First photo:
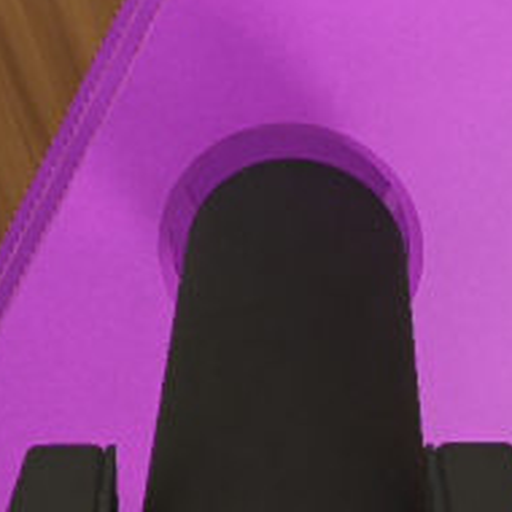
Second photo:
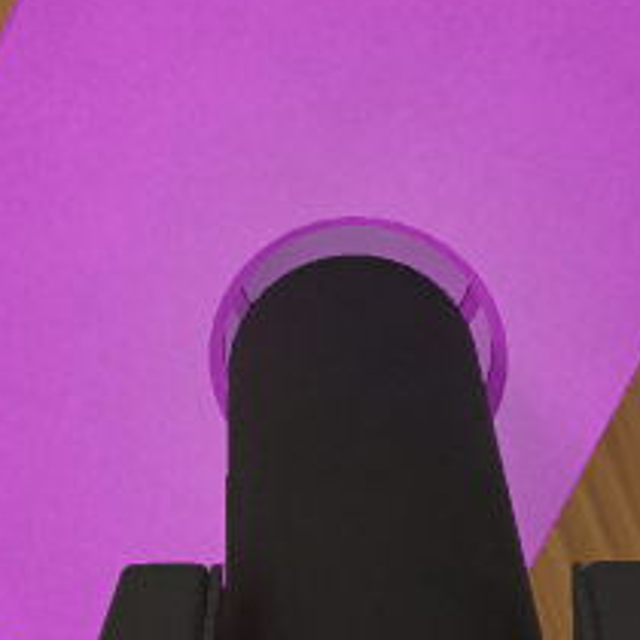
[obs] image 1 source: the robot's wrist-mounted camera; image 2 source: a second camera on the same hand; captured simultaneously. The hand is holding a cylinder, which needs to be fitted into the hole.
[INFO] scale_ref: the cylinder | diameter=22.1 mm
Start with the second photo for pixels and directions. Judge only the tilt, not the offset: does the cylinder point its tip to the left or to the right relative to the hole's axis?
Left

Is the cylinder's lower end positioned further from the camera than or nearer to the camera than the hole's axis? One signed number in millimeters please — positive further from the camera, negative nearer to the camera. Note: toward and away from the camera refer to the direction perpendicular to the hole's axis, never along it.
-0.1
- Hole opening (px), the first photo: (290, 249)
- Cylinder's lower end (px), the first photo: (295, 263)
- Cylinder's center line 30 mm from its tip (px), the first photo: (287, 461)
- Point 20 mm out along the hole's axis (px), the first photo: (294, 368)
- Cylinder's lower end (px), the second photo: (353, 374)
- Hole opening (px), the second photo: (357, 359)
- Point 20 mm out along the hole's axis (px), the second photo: (362, 496)
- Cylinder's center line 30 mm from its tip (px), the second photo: (377, 601)
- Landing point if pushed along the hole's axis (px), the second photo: (352, 358)
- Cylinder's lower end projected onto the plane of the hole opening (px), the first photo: (294, 250)

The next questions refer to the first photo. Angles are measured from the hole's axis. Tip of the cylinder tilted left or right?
Right

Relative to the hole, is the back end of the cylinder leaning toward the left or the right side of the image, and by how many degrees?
Toward the left side, 2.5 degrees
